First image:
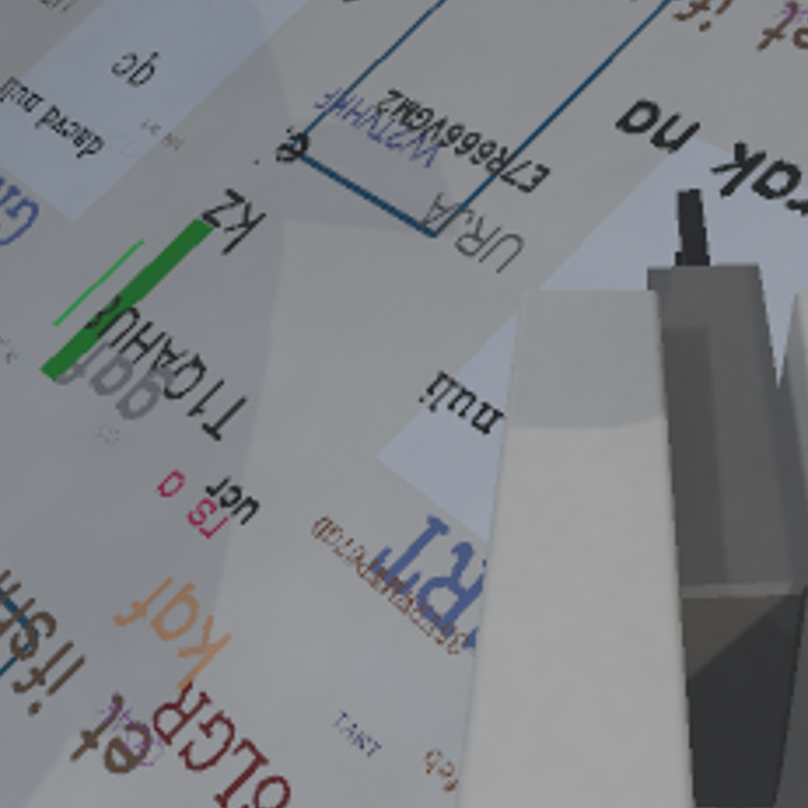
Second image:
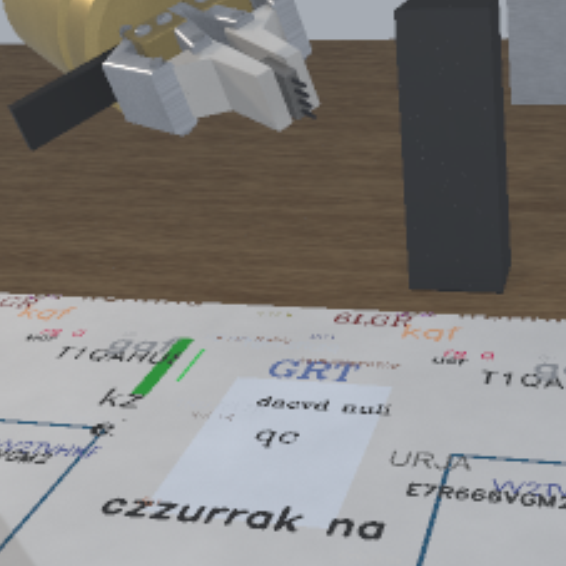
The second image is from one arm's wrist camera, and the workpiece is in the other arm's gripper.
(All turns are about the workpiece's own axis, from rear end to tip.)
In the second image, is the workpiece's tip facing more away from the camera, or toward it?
toward

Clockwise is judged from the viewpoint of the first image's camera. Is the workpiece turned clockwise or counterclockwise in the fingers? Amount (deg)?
counterclockwise, 2 deg

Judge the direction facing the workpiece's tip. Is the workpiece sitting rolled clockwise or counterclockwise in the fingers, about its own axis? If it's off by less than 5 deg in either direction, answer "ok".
ok

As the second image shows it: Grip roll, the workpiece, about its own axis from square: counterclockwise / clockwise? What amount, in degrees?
clockwise, 2 deg
